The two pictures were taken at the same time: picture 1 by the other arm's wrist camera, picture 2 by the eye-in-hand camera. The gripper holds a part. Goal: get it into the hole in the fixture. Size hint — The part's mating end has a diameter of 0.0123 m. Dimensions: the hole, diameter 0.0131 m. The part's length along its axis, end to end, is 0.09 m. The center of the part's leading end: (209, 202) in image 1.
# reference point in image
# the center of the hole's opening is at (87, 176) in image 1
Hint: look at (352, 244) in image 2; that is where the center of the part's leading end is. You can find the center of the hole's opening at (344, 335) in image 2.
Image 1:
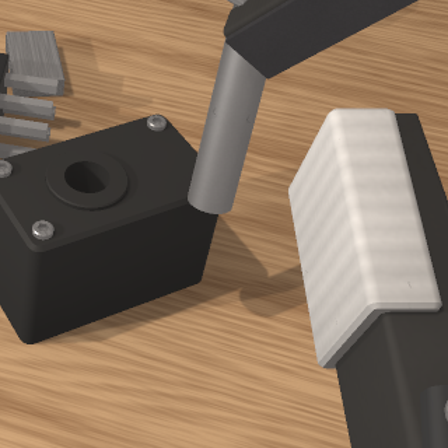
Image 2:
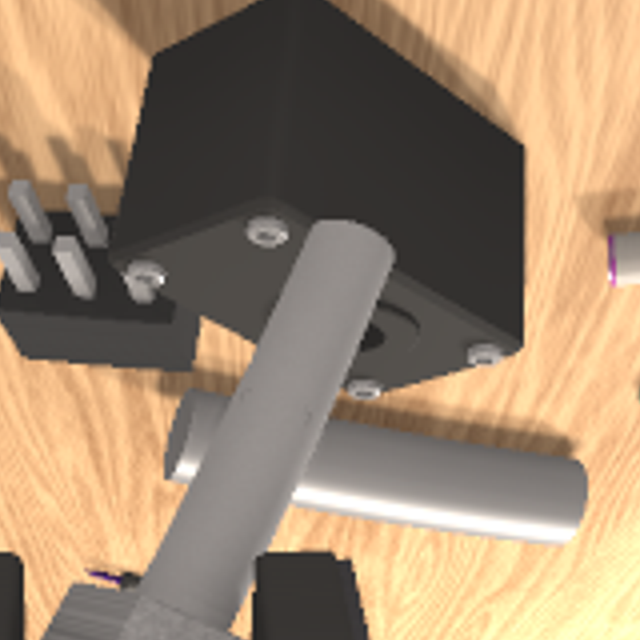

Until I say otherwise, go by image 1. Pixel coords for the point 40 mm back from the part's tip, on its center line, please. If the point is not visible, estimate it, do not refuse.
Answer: (243, 69)
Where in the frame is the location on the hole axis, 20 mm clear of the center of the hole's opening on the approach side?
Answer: (94, 123)
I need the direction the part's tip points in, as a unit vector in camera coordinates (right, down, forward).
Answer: [-0.12, 0.89, 0.43]
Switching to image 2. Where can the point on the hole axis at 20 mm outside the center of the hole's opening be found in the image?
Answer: (332, 448)
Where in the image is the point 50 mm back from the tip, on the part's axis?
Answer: (206, 561)
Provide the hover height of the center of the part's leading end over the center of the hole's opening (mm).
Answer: 1.7 mm
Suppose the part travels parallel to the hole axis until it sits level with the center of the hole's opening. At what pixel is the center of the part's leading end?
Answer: (353, 233)
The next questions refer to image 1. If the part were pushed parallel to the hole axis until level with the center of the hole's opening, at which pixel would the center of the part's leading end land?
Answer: (208, 206)
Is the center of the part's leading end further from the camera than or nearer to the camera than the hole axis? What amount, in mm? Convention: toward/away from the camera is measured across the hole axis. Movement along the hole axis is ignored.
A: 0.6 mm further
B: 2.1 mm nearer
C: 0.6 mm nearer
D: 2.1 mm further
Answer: B
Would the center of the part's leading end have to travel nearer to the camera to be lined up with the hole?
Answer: No
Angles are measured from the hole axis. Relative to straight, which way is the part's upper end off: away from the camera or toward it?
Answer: Its upper end is off away from the camera.
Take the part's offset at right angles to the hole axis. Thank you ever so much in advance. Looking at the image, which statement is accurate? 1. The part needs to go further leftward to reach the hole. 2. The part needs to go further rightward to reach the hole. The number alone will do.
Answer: 1
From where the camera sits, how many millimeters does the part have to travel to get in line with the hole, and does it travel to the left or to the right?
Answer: 34.4 mm, to the left
